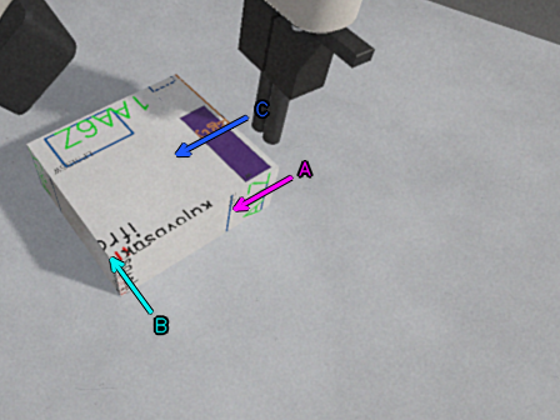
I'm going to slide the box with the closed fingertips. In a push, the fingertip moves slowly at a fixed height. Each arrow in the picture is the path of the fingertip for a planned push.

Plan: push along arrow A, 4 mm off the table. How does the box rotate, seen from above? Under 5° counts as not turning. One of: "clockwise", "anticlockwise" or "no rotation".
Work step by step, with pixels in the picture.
The push goes from [290, 177] to [235, 208].
In the picture, it goes mostly left.
The center of mass is at [151, 175]. Projected to the push's height, it's at [151, 188].
The push's line passes below the center of mass.
Pushing left, below the center of mass, turns it clockwise.
Answer: clockwise
